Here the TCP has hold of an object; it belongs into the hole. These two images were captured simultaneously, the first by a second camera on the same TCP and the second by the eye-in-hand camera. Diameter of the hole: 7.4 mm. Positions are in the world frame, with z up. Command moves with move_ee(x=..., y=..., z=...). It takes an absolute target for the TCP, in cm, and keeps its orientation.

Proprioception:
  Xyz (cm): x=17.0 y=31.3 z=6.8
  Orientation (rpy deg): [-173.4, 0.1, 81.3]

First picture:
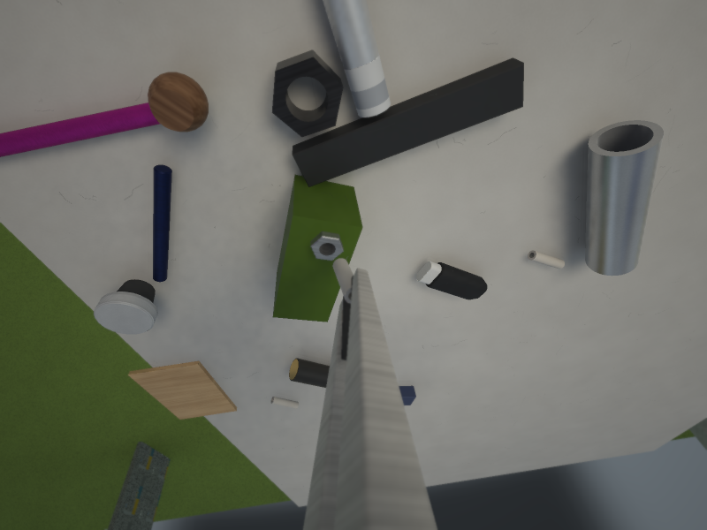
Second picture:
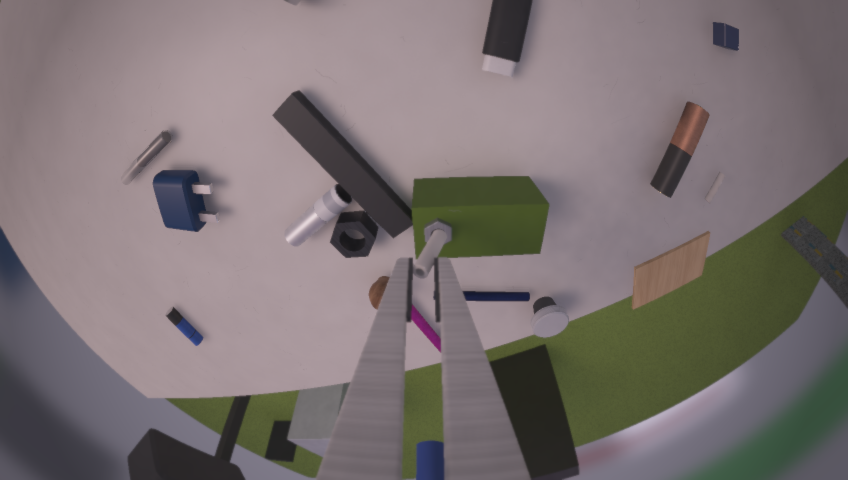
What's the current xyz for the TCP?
x=17.0 y=31.3 z=6.8
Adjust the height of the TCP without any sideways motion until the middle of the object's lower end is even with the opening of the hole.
move_ee(x=17.0, y=31.3, z=5.9)
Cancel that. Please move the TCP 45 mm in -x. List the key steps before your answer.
Now at x=17.0 y=31.3 z=6.8
Move by x=-4.5 y=0.0 z=0.0
x: 17.0 - 4.5 = 12.5
y: 31.3 + 0.0 = 31.3
z: 6.8 + 0.0 = 6.8
=> move_ee(x=12.5, y=31.3, z=6.8)
